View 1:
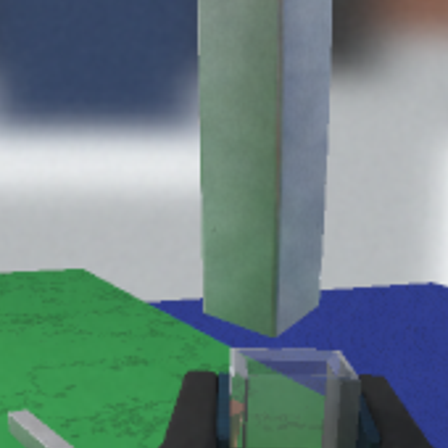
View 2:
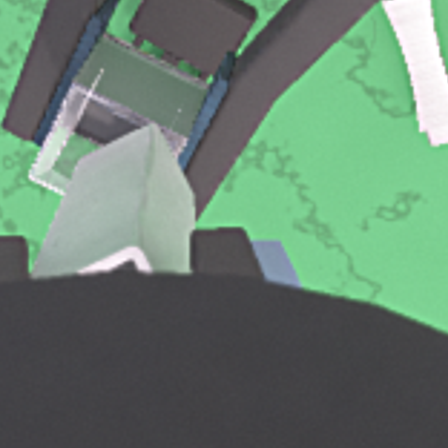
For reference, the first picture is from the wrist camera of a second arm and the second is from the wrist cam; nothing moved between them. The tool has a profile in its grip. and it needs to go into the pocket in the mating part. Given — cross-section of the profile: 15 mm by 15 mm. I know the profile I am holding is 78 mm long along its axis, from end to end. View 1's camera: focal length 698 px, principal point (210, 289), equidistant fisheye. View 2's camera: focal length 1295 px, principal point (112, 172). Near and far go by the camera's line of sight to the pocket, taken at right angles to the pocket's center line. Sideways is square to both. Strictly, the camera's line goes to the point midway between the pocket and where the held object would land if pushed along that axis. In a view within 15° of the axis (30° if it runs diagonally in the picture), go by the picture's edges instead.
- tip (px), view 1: (262, 307)
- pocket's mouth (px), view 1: (291, 361)
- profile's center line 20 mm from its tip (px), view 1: (264, 196)
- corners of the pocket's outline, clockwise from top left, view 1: (246, 350), (328, 352), (341, 373), (249, 371)
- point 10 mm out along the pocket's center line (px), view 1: (294, 307)
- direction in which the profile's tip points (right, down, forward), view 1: [0.01, 0.89, 0.45]
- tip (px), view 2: (135, 180)
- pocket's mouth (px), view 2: (105, 159)
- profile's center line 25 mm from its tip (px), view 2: (129, 216)
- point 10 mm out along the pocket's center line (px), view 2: (91, 186)
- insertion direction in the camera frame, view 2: [0.23, -0.46, 0.85]
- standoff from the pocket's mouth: 10.8 mm
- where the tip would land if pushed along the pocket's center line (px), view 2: (149, 151)
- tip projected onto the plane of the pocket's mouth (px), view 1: (259, 368)
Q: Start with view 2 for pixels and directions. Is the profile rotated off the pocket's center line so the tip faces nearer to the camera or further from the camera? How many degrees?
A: 19° further
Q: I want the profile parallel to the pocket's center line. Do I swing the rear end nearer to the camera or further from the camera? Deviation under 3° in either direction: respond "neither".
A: further
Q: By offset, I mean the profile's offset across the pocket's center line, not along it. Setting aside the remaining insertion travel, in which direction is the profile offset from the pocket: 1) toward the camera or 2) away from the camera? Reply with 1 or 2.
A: 1
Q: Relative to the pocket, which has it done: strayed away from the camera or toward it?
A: toward
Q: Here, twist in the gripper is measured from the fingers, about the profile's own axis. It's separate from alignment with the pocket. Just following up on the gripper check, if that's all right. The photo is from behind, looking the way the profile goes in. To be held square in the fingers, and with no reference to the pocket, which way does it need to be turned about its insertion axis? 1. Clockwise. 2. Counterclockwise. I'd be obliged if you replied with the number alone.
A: 1
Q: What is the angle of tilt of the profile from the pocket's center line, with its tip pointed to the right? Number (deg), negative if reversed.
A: -2
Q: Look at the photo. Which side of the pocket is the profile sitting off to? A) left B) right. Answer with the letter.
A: B
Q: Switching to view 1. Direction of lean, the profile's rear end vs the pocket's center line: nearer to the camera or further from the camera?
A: nearer
